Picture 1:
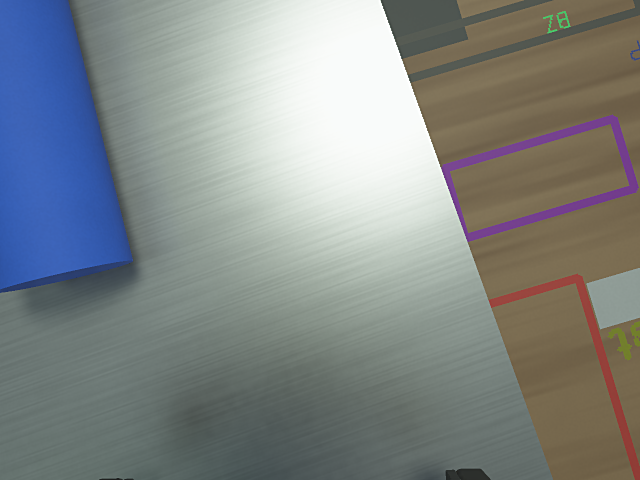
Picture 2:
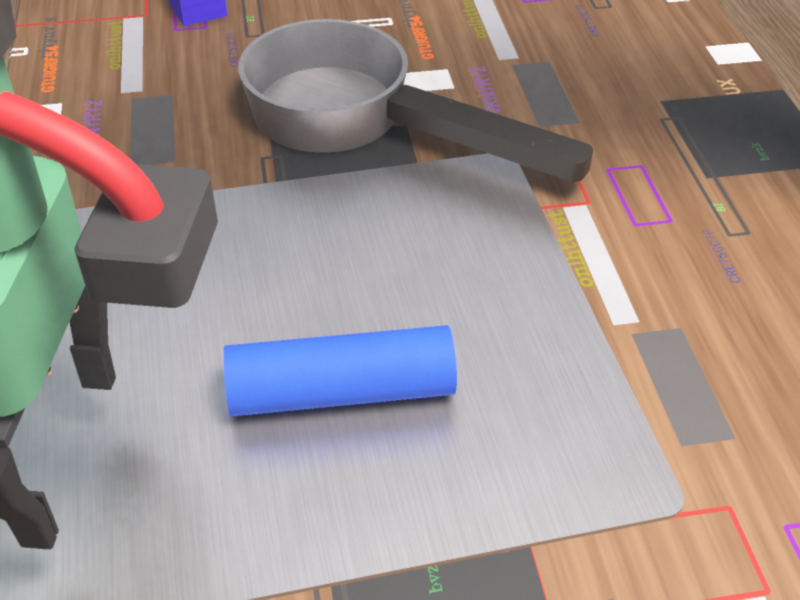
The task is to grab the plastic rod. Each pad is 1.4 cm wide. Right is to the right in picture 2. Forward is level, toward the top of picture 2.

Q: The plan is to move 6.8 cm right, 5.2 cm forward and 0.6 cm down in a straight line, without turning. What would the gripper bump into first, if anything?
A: Nothing
